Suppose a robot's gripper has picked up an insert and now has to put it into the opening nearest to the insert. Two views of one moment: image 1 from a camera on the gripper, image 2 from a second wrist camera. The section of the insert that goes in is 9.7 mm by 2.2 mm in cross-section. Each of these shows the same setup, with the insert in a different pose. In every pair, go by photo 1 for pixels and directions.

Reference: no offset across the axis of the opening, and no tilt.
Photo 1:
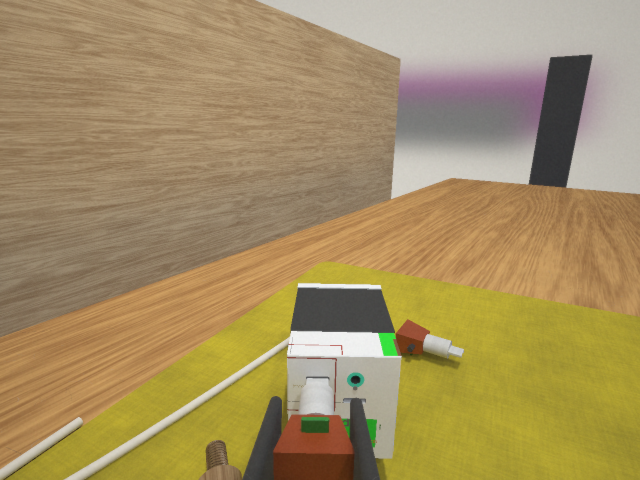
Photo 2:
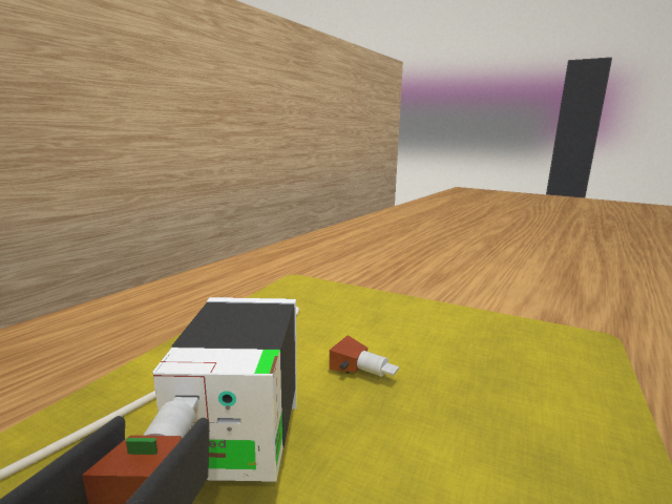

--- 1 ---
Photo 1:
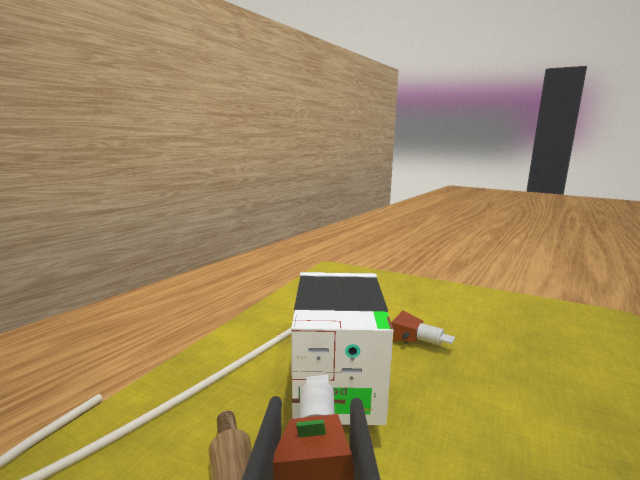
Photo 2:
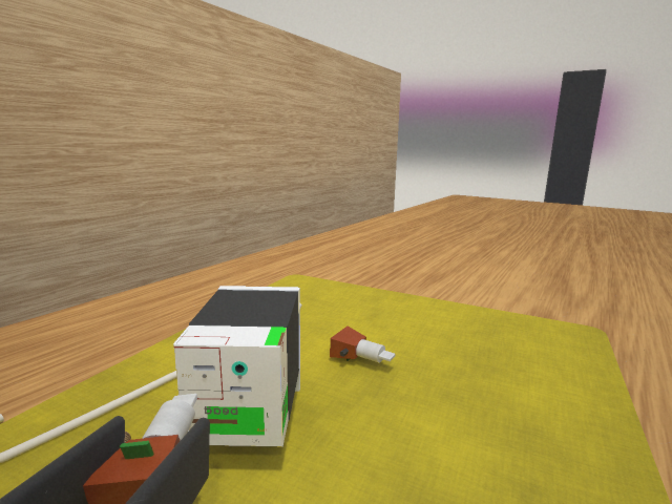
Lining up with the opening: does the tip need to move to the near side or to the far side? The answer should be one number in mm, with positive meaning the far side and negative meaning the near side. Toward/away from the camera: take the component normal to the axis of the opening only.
0
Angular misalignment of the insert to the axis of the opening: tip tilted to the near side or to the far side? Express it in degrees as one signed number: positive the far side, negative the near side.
-5
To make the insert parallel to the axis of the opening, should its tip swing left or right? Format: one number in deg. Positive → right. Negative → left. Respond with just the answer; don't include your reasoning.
0
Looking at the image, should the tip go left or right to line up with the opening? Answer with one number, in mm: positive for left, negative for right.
0
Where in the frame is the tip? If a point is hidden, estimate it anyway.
(317, 377)
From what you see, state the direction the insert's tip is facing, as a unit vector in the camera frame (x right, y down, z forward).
[0.00, -0.34, 0.94]
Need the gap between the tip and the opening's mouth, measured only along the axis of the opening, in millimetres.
22 mm
